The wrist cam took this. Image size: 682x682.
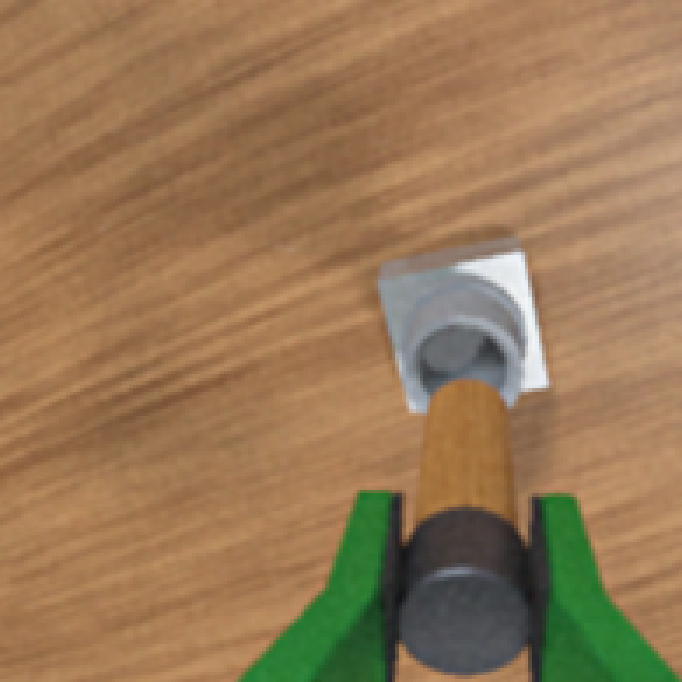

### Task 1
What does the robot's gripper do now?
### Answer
It's lined up and straight, so push it straight in.
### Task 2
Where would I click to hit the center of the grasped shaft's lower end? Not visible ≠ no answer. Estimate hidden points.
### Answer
[467, 414]
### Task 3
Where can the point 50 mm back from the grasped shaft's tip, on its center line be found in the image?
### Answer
[465, 529]
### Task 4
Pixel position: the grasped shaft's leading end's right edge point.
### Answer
[500, 414]
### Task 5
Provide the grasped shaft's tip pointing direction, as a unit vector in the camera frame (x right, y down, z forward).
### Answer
[0.01, -0.46, 0.89]
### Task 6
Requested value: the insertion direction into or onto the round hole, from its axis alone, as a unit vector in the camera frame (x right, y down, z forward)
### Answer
[0.01, -0.47, 0.88]
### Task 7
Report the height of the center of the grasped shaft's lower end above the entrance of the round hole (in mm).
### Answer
27.1 mm
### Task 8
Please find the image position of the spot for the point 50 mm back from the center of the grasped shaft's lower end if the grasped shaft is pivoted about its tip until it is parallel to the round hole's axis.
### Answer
[465, 531]
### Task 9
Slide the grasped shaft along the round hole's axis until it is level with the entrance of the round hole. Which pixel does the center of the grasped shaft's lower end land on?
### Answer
[468, 368]
